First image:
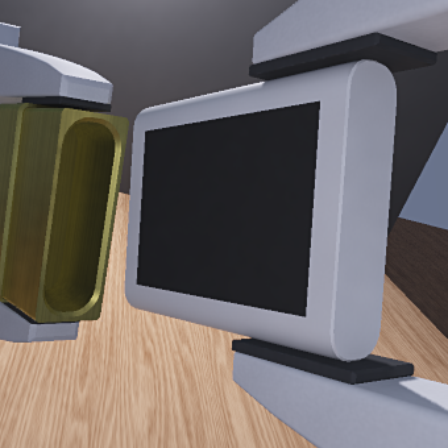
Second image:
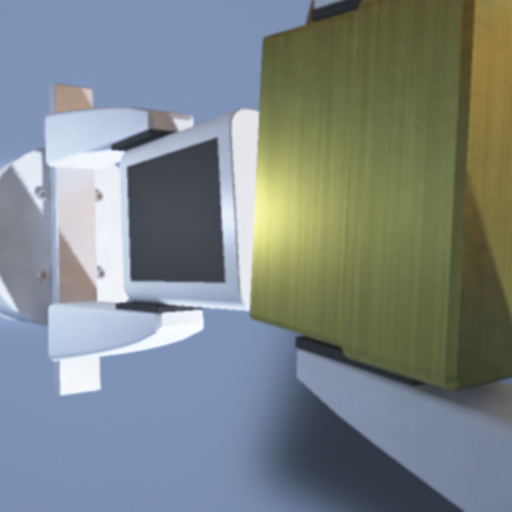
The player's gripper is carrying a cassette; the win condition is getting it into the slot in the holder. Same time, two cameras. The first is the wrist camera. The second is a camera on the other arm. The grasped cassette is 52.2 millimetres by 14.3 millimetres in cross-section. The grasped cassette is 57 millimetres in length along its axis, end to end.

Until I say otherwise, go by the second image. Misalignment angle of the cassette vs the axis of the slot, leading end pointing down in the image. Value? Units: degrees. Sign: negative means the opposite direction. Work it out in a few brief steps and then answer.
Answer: Leading end at (256, 207)
50 mm back along its center line: (149, 223)
If it were straight, that would be at (147, 200)
The difference has a component of 22.5 px down in the image
At about 3.0 px/mm, that's 22.5 / 3.0 = 7.5 mm
Its tail end leans asin(7.5 / 50) = 9° that way, so its leading end points up in the image
Final answer: -9
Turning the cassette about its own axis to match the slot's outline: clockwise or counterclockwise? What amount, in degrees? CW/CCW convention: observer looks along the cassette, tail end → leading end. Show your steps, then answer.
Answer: Across its leading end, its midline runs from (250, 108) to (262, 310)
Matched to the slot, that would run from (250, 108) to (262, 310)
So it's rolled about 0°
Final answer: 0 degrees
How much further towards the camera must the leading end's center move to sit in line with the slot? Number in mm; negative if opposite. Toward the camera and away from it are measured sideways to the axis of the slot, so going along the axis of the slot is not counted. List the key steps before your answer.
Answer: The second image: leading end at (256, 207), slot at (293, 180)
The first image: leading end at (149, 209), slot at (82, 220)
Let g be the gap along the axis, d the offset away from the second image's camera, and s the offset downward in the second image
s ≈ 6.7 mm
In the second image it looks 9.0 mm out along the axis: 0.74 g - 0.67 d + 0.02 s = 9.0
In the first image it looks 15.8 mm out along the axis: 0.56 g + 0.81 d - 0.17 s = 15.8
Solving: g = 19.0 mm, d = 7.8 mm
Final answer: 7.8
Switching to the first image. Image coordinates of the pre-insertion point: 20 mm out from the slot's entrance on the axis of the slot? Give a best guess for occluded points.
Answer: (124, 234)
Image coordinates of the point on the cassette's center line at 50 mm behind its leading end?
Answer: (330, 211)
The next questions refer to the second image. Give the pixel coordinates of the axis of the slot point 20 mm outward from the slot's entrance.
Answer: (231, 180)
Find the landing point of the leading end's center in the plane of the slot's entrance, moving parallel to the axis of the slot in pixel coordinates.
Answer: (316, 211)
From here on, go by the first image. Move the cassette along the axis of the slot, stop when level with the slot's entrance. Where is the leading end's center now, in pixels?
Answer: (108, 199)
